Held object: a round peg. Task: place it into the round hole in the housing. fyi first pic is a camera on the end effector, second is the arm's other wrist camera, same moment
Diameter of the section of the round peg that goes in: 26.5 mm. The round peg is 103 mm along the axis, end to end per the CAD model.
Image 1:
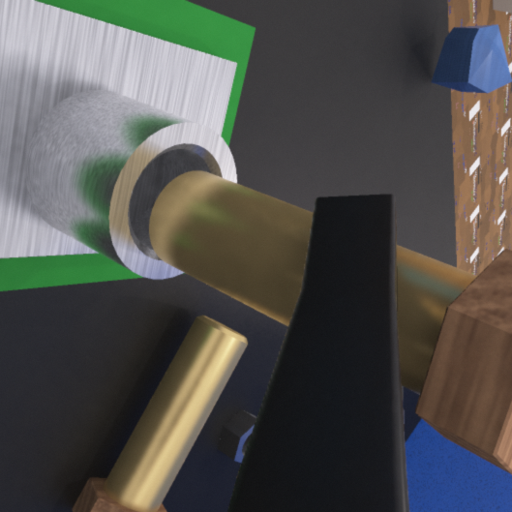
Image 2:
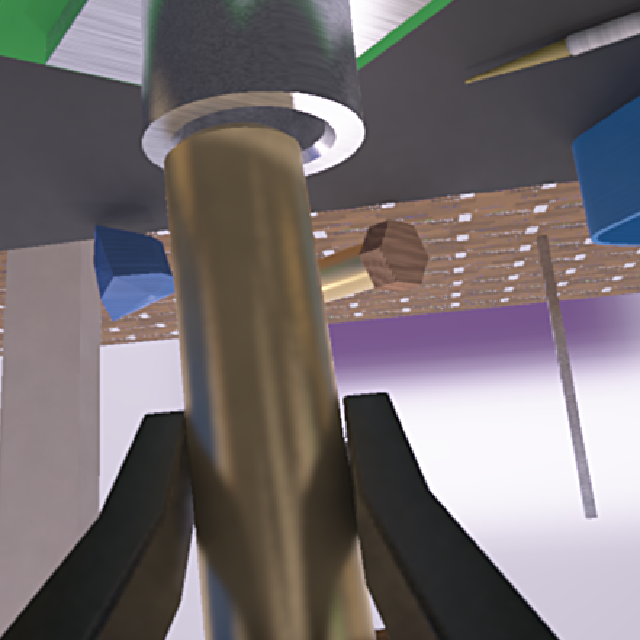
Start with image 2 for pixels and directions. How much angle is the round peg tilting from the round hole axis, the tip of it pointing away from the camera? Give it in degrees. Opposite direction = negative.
+2

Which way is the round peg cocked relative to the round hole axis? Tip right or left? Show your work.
Tip at (231, 150)
50 mm back along its center line: (263, 413)
If it were straight, that would be at (245, 416)
The difference has a component of 18.3 px right
At about 5.82 px/mm, that's 18.3 / 5.82 = 3.1 mm
Its rear end leans asin(3.1 / 50) = 4° that way, so its tip points left
Answer: left

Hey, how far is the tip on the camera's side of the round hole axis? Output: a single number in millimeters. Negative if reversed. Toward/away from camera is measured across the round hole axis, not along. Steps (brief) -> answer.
Image 2: tip at (231, 150), round hole at (253, 143)
Image 1: tip at (186, 217), round hole at (179, 203)
Let g be the gap along the axis, d the offset away from image 2's camera, and s the offset to the right in image 2
s ≈ -4.4 mm
In image 2 it looks 1.1 mm out along the axis: 0.92 g + 0.4 d + 0.01 s = 1.1
In image 1 it looks 2.5 mm across the axis (down is positive): -0.74 d - 0.67 s = 2.5
Solving: g = 1.0 mm, d = 0.6 mm
Answer: -0.6
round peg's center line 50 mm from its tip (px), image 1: (329, 282)
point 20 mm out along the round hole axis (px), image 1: (234, 229)
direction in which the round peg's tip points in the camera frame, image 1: [-0.78, -0.35, 0.51]
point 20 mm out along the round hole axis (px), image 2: (259, 242)
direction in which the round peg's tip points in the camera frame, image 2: [-0.13, -0.93, 0.35]
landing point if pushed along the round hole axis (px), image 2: (231, 145)
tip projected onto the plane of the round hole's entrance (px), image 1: (184, 216)
